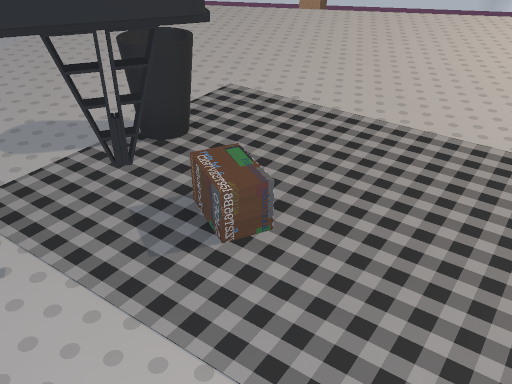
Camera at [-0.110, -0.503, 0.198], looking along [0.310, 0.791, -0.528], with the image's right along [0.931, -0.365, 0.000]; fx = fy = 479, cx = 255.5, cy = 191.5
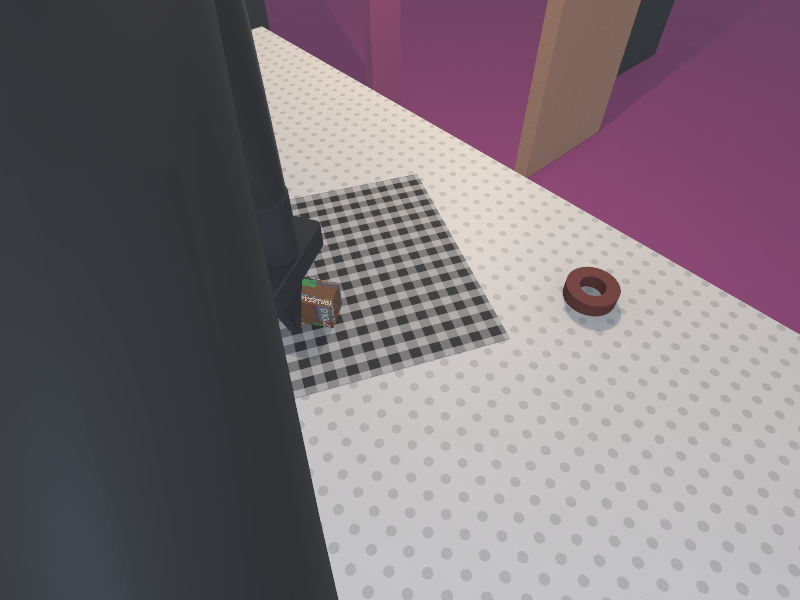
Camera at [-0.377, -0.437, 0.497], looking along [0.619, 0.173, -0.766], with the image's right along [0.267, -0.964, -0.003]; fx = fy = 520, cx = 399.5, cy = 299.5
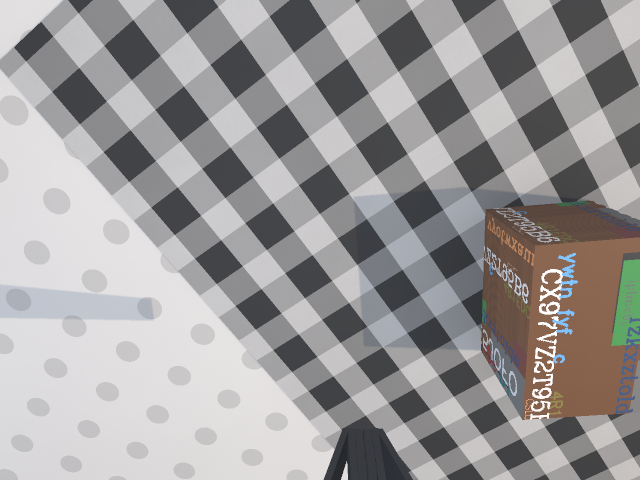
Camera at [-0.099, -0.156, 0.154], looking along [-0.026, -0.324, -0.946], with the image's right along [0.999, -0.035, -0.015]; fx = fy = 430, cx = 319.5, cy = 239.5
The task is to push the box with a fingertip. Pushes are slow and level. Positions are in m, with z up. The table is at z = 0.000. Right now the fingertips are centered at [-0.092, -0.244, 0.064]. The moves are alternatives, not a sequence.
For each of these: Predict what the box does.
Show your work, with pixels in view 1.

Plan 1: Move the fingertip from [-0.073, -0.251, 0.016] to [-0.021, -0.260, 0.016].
Center of mass: [230, 190]
Path: [166, 227] to [247, 218]
Looking along the push, its line passes 0.031 m right of the center of mass.
Pushing on the right turns it counterclockwise.
Answer: It slides, and turns counterclockwise by about 35° (seen from above).

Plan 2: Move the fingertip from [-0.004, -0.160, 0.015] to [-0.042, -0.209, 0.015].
Center of mass: [230, 190]
Path: [224, 151] to [196, 188]
Looking along the push, its line passes 0.028 m right of the center of mass.
Pushing on the right turns it counterclockwise.
Answer: It slides, and turns counterclockwise by about 15° (seen from above).

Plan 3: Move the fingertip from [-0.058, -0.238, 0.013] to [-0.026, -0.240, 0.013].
Center of mass: [230, 190]
Path: [183, 215] to [229, 208]
Looking along the push, its line passes 0.012 m right of the center of mass.
Pushing on the right turns it counterclockwise.
Answer: It slides, and turns counterclockwise by about 30° (seen from above).
